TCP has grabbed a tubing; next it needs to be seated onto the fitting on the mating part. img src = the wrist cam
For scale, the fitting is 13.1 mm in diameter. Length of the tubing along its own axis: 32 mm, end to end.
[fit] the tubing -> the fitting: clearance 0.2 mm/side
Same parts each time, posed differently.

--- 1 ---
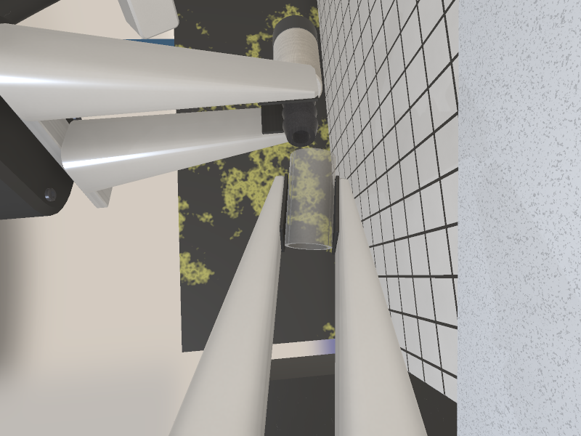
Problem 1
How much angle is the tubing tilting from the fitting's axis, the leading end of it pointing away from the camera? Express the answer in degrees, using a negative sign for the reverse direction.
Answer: -20
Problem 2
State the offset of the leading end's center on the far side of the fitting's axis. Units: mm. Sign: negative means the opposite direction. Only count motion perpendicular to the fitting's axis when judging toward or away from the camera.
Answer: 2
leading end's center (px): (313, 156)
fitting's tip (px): (301, 137)

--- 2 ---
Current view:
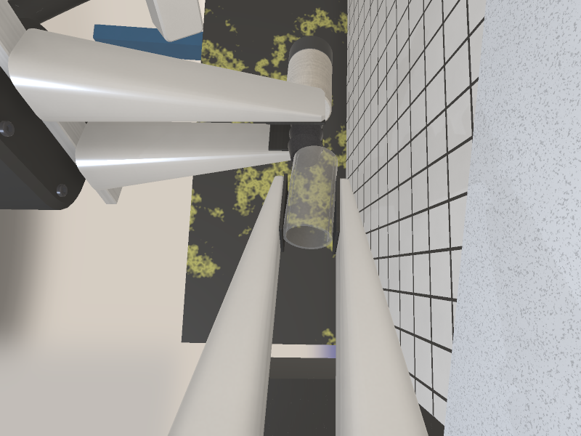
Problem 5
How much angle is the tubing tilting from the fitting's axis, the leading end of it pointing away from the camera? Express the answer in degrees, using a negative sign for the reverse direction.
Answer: 0
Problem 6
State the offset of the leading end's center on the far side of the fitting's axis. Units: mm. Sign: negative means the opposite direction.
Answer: -1
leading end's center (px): (315, 160)
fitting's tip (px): (304, 158)

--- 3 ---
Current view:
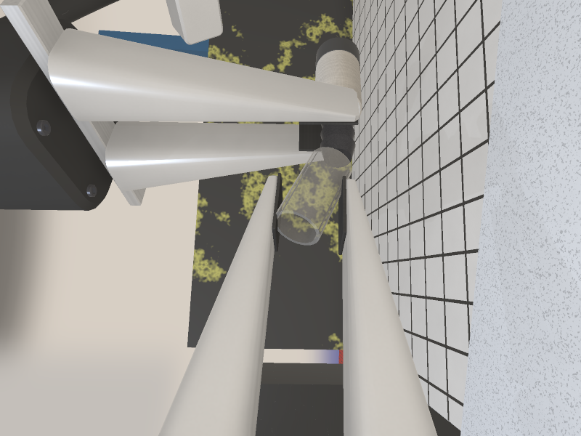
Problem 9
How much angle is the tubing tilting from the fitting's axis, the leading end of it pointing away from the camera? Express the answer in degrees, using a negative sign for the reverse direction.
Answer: 8
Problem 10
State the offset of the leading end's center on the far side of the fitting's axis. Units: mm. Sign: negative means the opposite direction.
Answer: 0
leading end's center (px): (330, 164)
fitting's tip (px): (337, 158)

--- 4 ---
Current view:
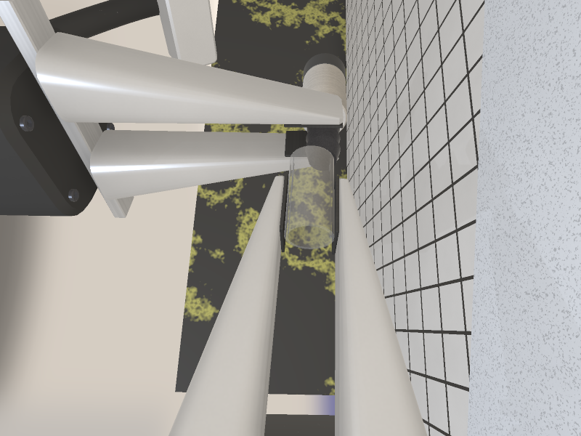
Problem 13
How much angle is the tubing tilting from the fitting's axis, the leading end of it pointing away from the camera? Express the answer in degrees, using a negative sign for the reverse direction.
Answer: -8
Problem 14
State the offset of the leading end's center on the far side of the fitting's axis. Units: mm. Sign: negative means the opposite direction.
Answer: -1
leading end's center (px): (311, 160)
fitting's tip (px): (322, 160)

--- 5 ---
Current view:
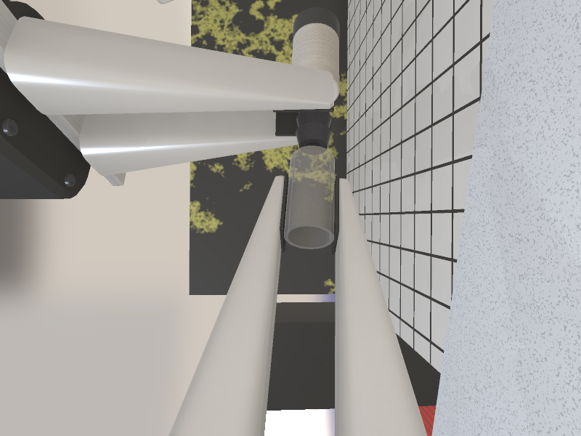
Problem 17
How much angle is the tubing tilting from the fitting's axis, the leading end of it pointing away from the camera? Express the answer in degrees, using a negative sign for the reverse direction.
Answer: 8
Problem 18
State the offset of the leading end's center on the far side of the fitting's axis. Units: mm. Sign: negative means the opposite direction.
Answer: 1
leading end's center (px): (312, 160)
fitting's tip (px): (313, 147)

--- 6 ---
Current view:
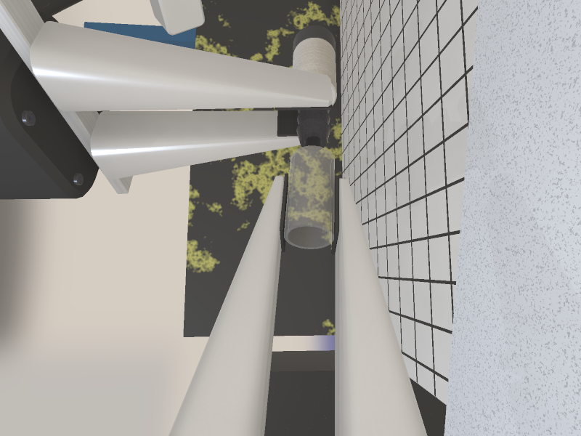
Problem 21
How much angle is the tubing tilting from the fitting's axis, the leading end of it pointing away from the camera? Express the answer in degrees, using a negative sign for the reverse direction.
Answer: 1
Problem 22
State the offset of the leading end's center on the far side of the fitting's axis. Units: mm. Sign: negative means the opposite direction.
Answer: -3
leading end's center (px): (312, 160)
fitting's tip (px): (313, 142)

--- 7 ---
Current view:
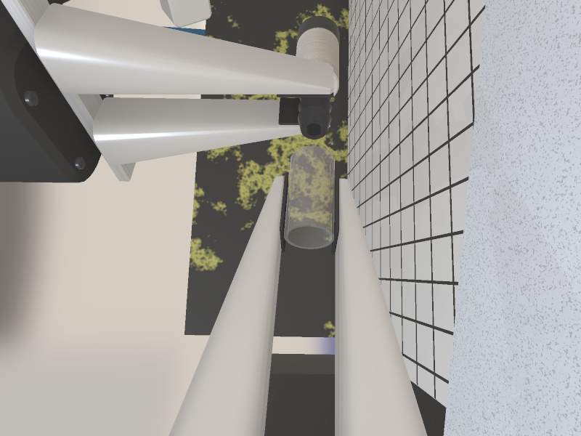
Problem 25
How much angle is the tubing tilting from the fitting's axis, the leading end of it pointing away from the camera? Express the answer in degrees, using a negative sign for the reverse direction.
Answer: 0
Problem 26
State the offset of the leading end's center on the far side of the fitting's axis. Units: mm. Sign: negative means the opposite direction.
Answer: 0
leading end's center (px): (312, 160)
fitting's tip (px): (313, 129)

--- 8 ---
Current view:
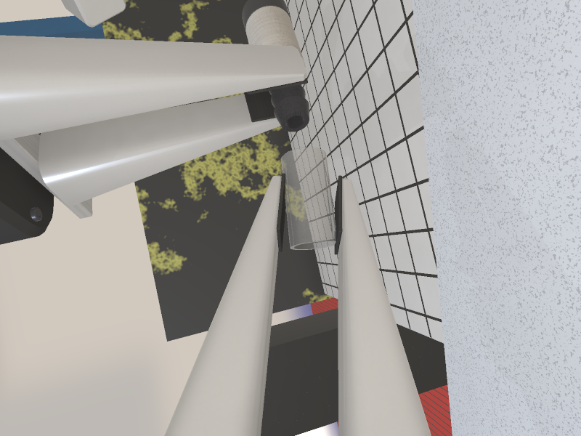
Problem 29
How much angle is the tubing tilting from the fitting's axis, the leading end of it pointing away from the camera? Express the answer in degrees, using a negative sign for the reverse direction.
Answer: -12
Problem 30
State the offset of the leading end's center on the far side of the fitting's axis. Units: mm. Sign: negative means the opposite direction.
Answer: 5
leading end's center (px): (303, 156)
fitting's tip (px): (295, 122)
